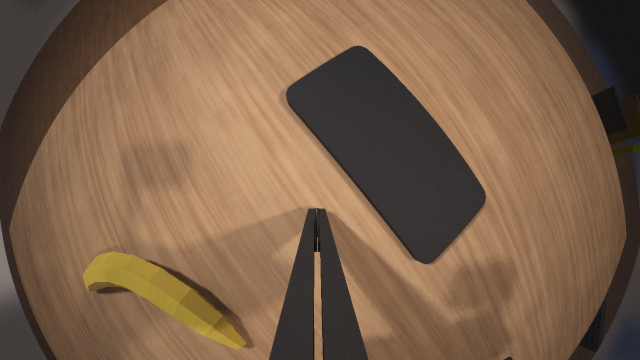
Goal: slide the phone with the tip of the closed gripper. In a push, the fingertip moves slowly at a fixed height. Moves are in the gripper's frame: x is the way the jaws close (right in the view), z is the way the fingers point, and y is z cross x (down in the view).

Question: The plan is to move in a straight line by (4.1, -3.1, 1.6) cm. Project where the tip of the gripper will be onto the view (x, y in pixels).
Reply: (376, 160)

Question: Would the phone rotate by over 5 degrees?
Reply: No.
